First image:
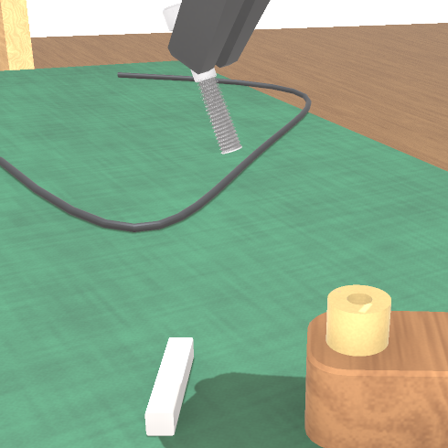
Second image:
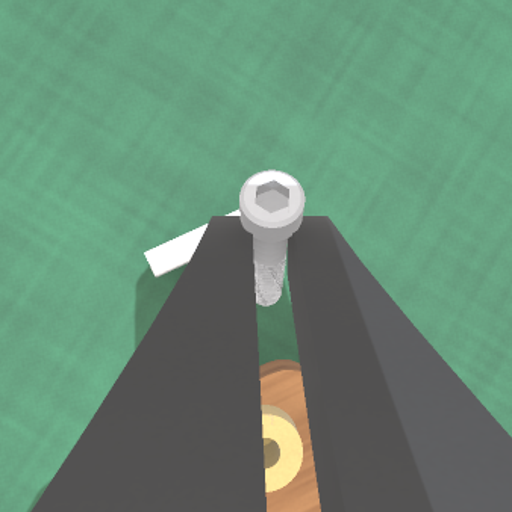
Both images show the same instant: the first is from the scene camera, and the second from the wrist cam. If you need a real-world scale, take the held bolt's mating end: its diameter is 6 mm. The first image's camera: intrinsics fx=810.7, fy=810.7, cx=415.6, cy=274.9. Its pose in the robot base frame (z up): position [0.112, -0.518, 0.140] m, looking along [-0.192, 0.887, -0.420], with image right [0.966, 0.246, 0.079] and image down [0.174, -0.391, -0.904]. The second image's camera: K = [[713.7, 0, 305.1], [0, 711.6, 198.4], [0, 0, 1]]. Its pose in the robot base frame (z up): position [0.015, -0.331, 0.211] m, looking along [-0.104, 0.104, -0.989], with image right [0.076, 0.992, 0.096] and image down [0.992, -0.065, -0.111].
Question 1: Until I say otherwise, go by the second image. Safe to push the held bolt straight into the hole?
No. Swing the held bolt's back end 21° toward the bottom of the picture, pivoting on its leading end. Shift the held bolt 2 mm right and 38 mm toward the bottom of the picture. Then slide it straight in.

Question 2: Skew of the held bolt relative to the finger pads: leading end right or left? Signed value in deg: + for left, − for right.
-1

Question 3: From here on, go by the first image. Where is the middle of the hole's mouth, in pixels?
(359, 298)

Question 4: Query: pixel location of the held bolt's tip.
(232, 150)

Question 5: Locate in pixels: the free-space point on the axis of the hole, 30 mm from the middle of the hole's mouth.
(365, 195)

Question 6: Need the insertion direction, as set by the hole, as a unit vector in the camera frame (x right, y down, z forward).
[-0.08, 0.90, 0.42]

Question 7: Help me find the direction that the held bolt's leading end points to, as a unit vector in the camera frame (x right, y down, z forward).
[0.27, 0.91, 0.31]

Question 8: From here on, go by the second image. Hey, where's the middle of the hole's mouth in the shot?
(265, 453)

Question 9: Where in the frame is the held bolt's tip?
(265, 291)

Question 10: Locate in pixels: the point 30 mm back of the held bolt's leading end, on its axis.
(270, 222)

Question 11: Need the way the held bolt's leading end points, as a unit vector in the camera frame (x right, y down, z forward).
[-0.07, 0.46, 0.88]

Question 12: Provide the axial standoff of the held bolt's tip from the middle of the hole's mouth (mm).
36 mm

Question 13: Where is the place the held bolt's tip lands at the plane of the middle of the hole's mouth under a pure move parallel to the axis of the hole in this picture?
(259, 288)

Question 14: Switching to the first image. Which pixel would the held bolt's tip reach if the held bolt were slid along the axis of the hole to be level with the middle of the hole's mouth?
(234, 273)
